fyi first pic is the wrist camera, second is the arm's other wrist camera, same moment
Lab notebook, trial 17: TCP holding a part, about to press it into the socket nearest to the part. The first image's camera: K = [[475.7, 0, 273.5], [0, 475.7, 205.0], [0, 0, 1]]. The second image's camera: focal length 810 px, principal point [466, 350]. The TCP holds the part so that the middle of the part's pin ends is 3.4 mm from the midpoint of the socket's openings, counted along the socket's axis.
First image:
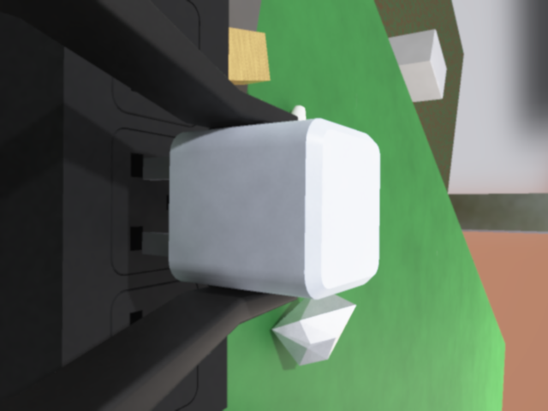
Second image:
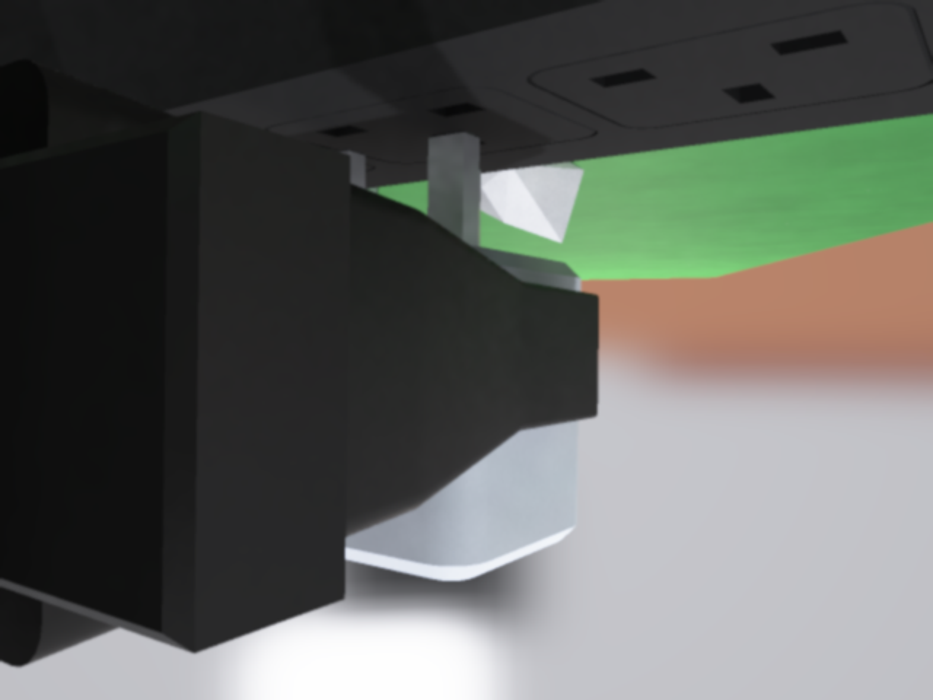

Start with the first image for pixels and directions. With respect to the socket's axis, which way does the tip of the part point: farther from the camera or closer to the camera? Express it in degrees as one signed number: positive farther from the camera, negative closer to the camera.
2.1
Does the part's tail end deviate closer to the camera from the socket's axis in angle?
yes
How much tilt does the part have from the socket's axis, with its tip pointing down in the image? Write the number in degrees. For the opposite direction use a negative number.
-0.5
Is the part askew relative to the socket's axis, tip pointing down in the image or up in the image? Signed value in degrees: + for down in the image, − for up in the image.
-0.5
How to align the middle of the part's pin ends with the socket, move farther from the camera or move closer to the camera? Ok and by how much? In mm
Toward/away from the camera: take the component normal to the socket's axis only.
closer, 1.1 mm
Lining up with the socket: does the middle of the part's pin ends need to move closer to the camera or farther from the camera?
closer
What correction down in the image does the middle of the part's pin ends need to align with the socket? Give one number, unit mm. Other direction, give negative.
-1.3
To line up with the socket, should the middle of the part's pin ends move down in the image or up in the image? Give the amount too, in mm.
up, 1.3 mm
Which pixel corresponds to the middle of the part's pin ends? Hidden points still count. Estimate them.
[170, 206]
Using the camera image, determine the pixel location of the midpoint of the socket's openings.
[159, 202]
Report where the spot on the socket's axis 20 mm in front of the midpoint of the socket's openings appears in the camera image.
[208, 202]
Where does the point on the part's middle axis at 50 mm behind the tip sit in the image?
[307, 208]
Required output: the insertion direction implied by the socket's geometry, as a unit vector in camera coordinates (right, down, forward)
[-0.85, 0.00, 0.52]
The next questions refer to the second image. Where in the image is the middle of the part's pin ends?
[432, 156]
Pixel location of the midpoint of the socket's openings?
[434, 132]
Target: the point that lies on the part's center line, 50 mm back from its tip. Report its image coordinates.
[428, 461]
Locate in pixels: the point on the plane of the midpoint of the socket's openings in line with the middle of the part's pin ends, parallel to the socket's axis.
[432, 135]
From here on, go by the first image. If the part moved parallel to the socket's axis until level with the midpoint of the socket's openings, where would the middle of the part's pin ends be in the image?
[162, 206]
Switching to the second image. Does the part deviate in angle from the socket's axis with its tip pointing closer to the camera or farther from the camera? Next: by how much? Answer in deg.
farther, 1.4 deg
